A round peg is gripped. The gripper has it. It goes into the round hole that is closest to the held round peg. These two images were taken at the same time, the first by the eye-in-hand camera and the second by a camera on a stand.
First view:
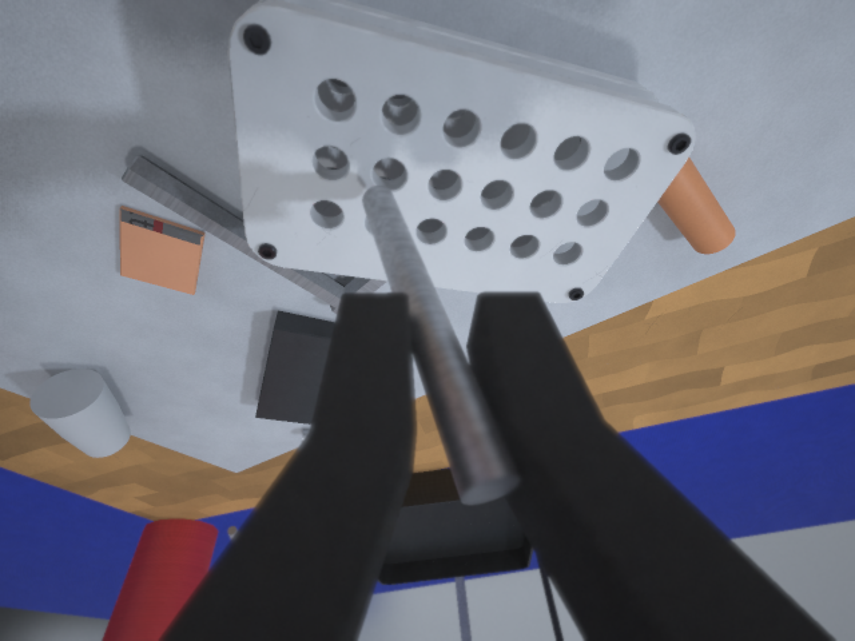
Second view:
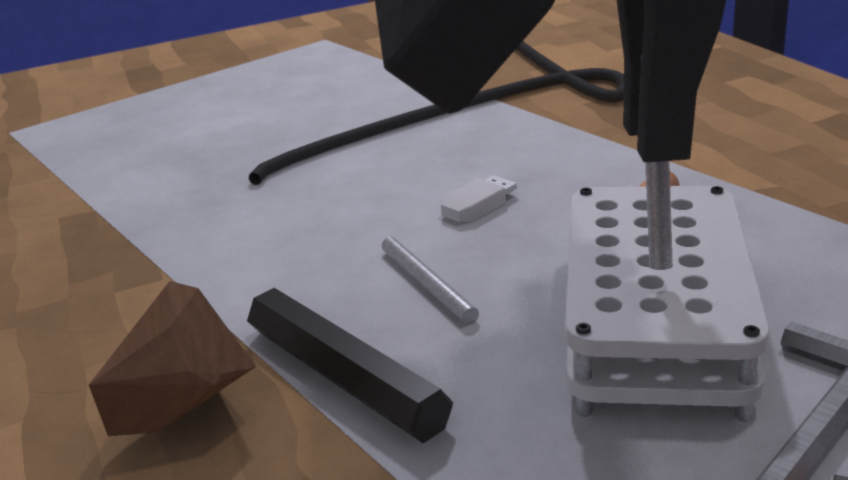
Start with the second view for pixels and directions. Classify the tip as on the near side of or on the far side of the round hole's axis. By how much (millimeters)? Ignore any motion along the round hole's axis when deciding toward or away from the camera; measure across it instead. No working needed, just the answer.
near side, 2 mm
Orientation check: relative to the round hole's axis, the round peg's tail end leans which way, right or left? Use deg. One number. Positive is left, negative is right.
3.8
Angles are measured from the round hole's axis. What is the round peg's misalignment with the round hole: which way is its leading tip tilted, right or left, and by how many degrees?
Right, 3.8 degrees
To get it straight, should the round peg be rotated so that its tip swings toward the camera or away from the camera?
Away from the camera
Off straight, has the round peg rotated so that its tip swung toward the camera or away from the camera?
Toward the camera
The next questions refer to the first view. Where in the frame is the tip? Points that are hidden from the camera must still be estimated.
[378, 200]
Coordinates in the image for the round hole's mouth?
[389, 175]
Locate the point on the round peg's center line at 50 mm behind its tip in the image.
[448, 380]
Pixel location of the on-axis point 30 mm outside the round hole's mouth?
[391, 256]
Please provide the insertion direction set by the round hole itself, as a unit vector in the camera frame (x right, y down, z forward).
[-0.08, -0.72, 0.69]
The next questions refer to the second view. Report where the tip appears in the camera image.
[661, 266]
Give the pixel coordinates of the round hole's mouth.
[651, 281]
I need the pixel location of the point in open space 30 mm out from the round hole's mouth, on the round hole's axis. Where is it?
[654, 197]
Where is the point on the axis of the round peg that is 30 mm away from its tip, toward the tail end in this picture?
[657, 172]
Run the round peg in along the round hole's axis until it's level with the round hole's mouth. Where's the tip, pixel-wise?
[660, 285]
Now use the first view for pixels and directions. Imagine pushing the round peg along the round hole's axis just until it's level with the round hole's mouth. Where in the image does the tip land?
[378, 184]
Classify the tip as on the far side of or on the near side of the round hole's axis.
far side
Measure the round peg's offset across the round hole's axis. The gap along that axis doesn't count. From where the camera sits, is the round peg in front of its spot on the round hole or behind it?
behind
